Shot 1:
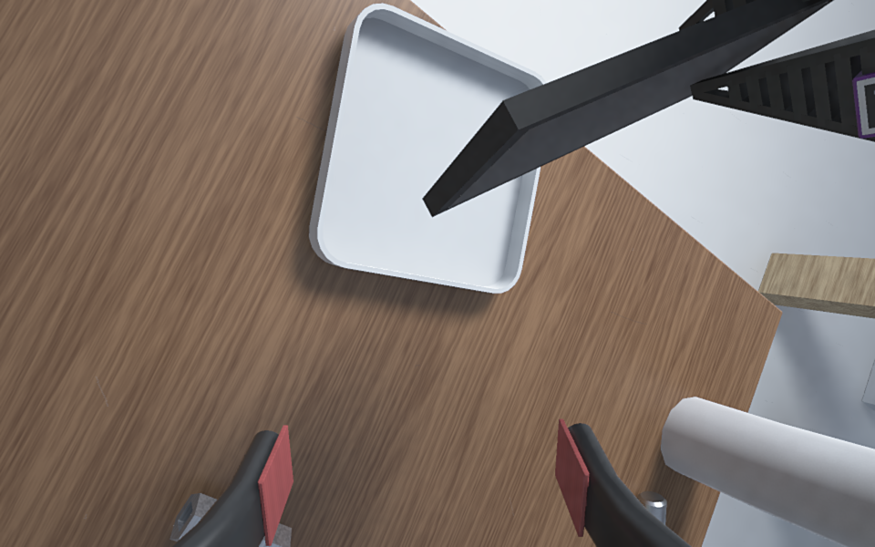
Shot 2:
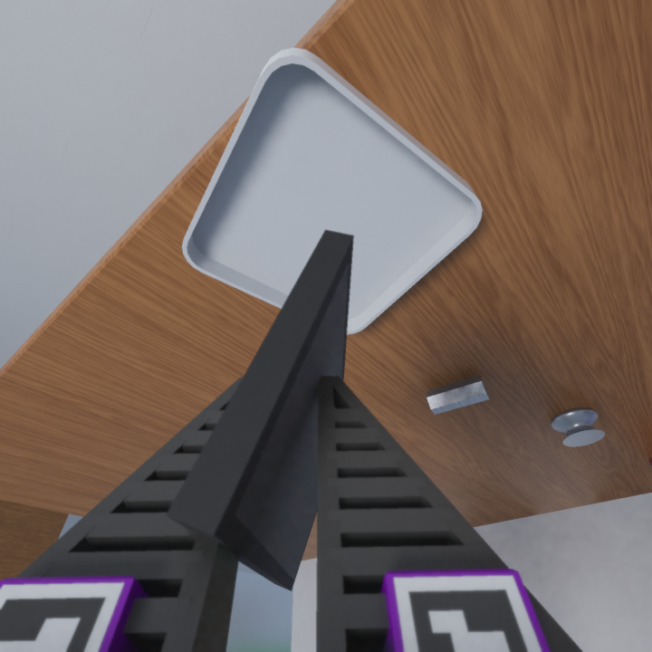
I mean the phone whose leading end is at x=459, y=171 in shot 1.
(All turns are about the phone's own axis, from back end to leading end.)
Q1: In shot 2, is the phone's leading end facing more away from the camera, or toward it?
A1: Away
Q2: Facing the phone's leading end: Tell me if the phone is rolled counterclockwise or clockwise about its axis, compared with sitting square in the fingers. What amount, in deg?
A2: Counterclockwise, 20°
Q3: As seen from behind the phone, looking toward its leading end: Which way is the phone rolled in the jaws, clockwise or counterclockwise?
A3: Clockwise
